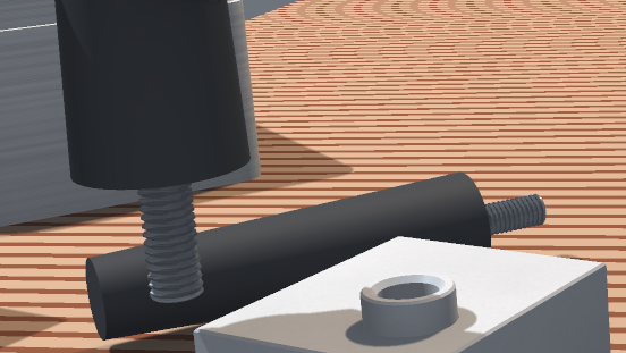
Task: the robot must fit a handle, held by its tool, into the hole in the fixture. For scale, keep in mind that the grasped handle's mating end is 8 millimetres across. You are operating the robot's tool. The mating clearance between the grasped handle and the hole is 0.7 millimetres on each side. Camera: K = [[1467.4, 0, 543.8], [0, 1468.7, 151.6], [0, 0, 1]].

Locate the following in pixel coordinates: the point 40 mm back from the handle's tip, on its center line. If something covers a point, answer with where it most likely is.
(145, 27)

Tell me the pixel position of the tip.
(177, 294)

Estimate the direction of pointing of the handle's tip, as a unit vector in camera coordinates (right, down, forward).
[0.05, 0.97, 0.24]

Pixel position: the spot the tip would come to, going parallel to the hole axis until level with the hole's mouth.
(178, 301)

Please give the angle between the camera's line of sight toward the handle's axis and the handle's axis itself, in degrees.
72°

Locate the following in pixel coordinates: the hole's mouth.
(407, 286)

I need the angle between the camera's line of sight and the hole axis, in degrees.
72°

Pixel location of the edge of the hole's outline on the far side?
(404, 277)

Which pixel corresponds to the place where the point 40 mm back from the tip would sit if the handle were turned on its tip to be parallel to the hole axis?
(144, 27)

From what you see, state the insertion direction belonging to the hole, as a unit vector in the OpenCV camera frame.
[0.06, 0.97, 0.23]
